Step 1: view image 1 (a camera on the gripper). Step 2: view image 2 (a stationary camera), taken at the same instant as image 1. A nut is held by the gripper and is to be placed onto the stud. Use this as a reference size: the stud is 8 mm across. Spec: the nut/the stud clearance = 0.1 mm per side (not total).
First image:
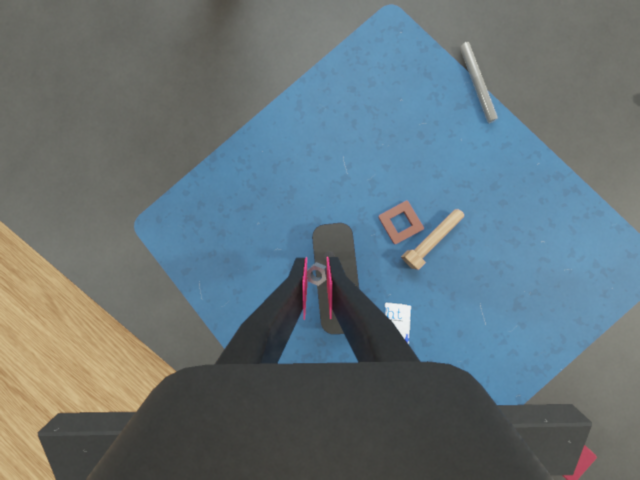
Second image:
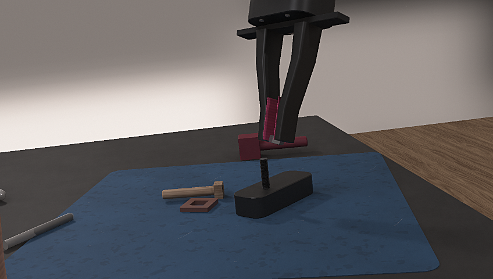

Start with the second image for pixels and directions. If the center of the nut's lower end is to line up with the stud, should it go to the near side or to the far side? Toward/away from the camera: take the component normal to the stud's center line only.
Near side
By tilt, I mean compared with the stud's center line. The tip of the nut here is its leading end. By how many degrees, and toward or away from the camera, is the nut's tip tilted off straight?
7.3 degrees, toward the camera.
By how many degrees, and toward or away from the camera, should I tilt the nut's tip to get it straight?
7.3 degrees, away from the camera.
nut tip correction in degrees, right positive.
19.7
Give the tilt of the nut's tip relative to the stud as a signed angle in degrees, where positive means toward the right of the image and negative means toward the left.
-19.7°
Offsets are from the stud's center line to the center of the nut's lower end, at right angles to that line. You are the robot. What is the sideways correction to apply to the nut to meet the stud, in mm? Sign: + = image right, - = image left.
-13.2 mm
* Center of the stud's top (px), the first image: (329, 256)
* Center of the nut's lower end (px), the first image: (318, 272)
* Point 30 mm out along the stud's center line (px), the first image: (328, 255)
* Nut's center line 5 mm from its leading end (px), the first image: (316, 274)
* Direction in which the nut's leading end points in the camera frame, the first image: [0.21, -0.24, 0.95]
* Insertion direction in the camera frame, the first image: [0.06, 0.09, 0.99]
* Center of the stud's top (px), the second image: (263, 158)
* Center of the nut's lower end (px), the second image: (275, 143)
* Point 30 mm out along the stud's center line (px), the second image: (260, 128)
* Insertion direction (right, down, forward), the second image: [0.10, 0.98, 0.20]
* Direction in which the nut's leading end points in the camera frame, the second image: [-0.25, 0.97, 0.08]
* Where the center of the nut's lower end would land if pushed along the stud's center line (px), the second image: (276, 156)
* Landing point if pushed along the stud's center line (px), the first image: (319, 271)
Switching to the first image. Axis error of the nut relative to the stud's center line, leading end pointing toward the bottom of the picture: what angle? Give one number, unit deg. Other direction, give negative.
-18.9
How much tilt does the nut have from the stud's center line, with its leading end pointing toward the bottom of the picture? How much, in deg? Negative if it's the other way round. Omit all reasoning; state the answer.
-18.9
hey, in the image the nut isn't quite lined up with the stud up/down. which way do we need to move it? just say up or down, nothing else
up
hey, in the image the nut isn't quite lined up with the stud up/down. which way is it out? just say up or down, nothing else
down
